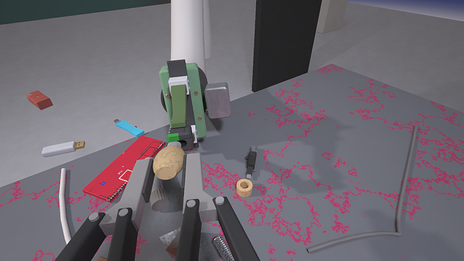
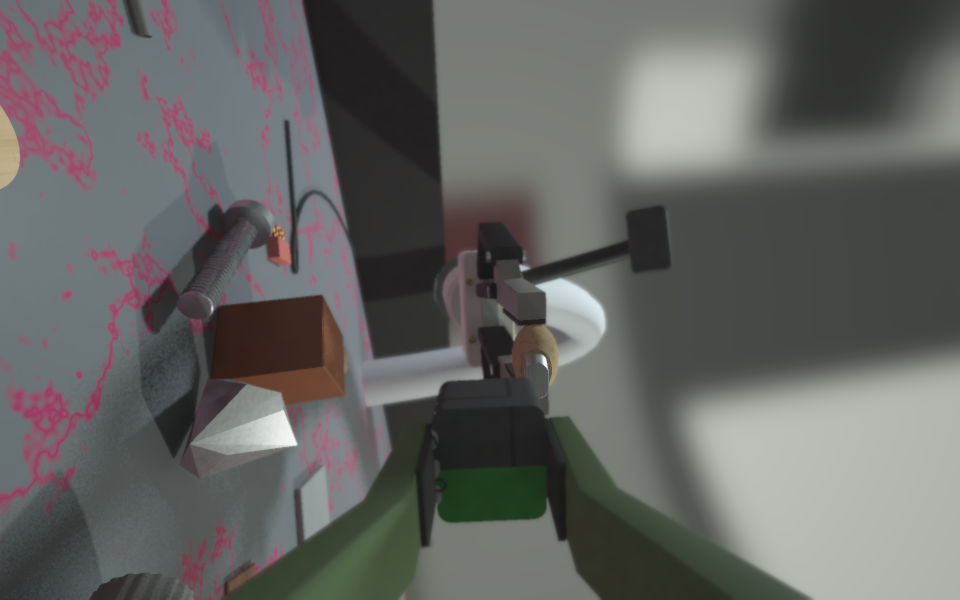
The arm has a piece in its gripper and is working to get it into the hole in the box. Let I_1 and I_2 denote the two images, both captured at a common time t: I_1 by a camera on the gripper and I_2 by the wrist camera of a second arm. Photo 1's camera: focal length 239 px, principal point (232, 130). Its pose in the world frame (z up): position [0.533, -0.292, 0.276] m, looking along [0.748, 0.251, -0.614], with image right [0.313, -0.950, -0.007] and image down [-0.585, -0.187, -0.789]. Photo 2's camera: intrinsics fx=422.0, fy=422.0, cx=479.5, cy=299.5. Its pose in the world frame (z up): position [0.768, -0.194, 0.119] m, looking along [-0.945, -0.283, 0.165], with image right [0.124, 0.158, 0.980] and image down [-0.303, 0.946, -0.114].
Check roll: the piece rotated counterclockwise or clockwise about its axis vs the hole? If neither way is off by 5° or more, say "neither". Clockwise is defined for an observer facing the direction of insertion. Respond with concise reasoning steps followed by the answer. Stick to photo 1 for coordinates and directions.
Across its leading end, its midline runs from (168, 146) to (180, 144)
Matched to the hole, that would run from (168, 146) to (180, 144)
So it's rolled about 0°
So: neither
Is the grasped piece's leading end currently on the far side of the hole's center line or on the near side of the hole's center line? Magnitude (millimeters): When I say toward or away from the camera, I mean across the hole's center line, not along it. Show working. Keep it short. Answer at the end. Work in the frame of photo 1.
Photo 1: leading end at (174, 145), hole at (180, 143)
Photo 2: leading end at (536, 380), hole at (486, 423)
Let g be the gap along the axis, d the offset away from photo 1's camera, and s the offset to the right in photo 1
s ≈ -5.0 mm
In photo 1 it looks 1.8 mm out along the axis: 0.51 g + 0.86 d + 0.02 s = 1.8
In photo 2 it looks 10.9 mm out along the axis: 0.43 g - 0.27 d + 0.86 s = 10.9
Solving: g = 26.8 mm, d = -13.7 mm
So: Near side, 13.7 mm
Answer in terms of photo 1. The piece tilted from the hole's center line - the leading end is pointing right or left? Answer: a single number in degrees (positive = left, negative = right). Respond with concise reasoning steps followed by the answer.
Leading end at (174, 145)
30 mm back along its center line: (168, 163)
If it were straight, that would be at (171, 167)
The difference has a component of 2.7 px left
At about 1.52 px/mm, that's 2.7 / 1.52 = 1.8 mm
Its back end leans asin(1.8 / 30) = 3° that way, so its leading end points right
So: -3
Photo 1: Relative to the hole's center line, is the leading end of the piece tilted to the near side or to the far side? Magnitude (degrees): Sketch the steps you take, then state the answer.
Leading end at (174, 145)
30 mm back along its center line: (168, 163)
If it were straight, that would be at (171, 167)
The difference has a component of 3.5 px to the near side
At about 1.21 px/mm, that's 3.5 / 1.21 = 2.9 mm
Its back end leans asin(2.9 / 30) = 6° that way, so its leading end points to the far side
So: Far side, 6°
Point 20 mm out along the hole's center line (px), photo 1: (179, 155)
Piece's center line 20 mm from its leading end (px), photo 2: (535, 360)
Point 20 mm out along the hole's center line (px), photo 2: (484, 388)
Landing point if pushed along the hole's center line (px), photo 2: (553, 424)
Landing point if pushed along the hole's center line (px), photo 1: (176, 130)
